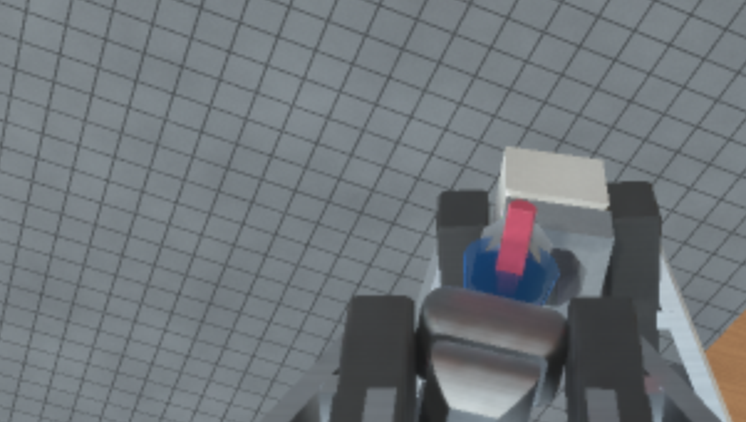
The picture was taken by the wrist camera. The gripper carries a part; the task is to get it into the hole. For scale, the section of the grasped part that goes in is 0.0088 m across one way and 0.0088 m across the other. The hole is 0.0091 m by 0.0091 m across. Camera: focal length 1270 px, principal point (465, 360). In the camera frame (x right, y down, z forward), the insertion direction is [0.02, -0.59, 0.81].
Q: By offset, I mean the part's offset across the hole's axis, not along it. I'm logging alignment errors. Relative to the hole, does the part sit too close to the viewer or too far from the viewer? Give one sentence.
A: It sits too close to the viewer.
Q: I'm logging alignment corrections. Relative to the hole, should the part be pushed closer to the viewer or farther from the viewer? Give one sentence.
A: It should be pushed farther from the viewer.
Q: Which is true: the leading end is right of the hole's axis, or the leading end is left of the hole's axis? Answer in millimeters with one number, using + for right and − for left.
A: -4.0
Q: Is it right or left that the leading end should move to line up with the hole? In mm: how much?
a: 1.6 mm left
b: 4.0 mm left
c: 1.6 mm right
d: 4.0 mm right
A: d
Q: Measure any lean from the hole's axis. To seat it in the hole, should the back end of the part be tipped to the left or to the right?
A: right
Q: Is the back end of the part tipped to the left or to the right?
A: left
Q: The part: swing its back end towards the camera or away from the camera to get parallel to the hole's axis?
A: Away
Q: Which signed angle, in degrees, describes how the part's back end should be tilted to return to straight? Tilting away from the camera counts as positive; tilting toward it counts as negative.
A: +2°
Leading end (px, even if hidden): (517, 239)
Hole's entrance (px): (550, 277)
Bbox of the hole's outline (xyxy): [515, 247, 585, 306]
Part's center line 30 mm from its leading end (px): (483, 375)
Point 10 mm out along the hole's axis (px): (553, 319)
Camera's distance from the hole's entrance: 17.0 cm
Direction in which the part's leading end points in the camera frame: [0.16, -0.57, 0.81]
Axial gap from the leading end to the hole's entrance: 3.8 mm
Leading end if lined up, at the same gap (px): (551, 292)
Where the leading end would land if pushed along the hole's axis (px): (517, 224)
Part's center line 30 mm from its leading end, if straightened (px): (521, 381)
